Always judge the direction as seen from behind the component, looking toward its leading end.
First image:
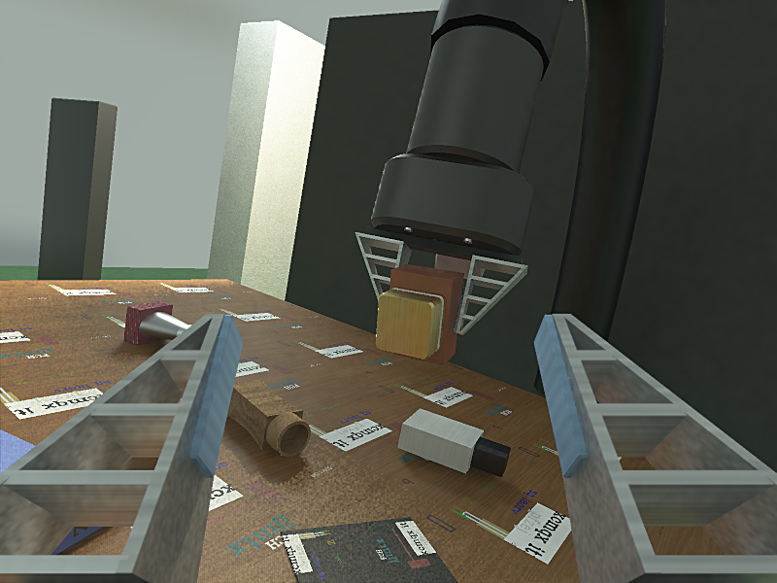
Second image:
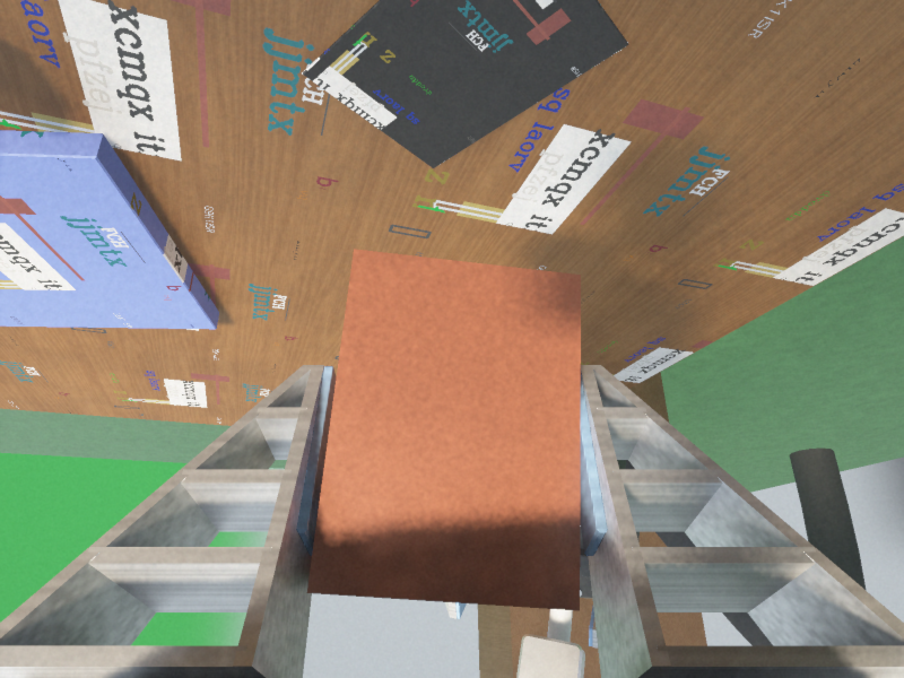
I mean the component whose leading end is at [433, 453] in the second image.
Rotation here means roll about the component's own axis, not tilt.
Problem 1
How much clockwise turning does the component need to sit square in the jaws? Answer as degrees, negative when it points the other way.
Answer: -4
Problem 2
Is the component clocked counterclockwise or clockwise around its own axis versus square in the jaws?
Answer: clockwise
